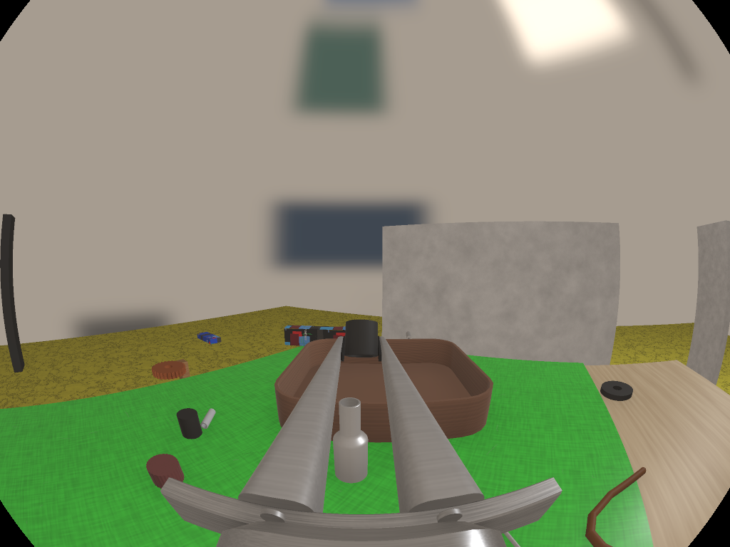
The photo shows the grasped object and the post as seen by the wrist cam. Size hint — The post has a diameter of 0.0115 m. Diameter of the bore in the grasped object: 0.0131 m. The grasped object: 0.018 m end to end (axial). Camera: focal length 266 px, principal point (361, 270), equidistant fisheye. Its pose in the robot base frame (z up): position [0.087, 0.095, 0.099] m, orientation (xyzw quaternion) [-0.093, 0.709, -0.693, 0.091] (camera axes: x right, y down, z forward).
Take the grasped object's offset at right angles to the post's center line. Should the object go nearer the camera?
Yes
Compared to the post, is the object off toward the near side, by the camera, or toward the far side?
Toward the far side, 7 mm.
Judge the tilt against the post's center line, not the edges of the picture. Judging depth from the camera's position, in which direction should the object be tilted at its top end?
Toward the camera's position
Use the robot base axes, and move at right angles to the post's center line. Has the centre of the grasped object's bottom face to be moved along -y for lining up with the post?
no
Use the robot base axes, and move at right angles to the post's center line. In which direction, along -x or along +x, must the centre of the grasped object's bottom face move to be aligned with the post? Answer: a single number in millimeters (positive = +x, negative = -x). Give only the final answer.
4
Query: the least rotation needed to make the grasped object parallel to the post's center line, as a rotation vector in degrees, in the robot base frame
[-24, -5, 0]
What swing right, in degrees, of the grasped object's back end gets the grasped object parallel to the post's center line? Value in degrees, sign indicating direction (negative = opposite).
-2
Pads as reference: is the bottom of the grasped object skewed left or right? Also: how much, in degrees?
left, 1 degree
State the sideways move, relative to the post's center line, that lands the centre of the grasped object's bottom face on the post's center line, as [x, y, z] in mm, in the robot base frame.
[3.9, 8.4, 0.0]
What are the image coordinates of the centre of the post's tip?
(349, 402)
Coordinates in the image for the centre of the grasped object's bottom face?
(361, 356)
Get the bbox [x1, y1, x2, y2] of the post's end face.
[338, 397, 360, 407]
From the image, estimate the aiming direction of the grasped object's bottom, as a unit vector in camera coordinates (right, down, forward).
[-0.02, 0.92, -0.40]
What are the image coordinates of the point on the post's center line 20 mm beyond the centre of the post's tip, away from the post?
(349, 368)
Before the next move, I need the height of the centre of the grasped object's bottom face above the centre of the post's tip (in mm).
24 mm
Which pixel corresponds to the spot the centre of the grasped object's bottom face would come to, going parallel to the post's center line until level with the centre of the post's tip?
(361, 396)
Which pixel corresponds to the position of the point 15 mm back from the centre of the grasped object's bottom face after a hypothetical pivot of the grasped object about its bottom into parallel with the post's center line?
(361, 328)
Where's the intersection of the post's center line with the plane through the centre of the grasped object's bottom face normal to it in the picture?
(349, 360)
